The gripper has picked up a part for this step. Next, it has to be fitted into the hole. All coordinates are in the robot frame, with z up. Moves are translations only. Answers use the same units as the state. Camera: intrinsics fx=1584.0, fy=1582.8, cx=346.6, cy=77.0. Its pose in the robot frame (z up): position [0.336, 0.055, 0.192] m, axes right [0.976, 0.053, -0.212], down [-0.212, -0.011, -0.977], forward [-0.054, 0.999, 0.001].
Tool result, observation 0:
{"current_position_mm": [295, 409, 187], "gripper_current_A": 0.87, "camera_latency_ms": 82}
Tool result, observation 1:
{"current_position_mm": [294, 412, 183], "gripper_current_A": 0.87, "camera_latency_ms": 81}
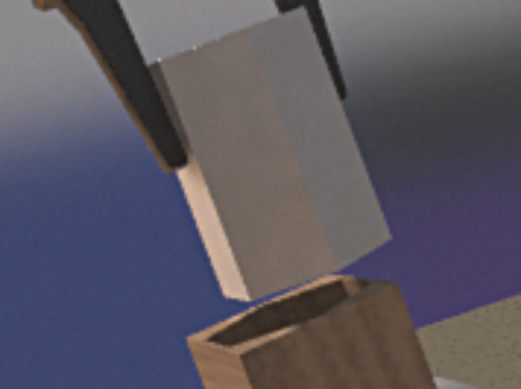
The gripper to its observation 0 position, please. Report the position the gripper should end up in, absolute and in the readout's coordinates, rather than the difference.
[295, 409, 187]

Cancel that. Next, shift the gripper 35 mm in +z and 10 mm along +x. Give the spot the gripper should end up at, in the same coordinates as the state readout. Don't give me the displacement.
[304, 412, 218]
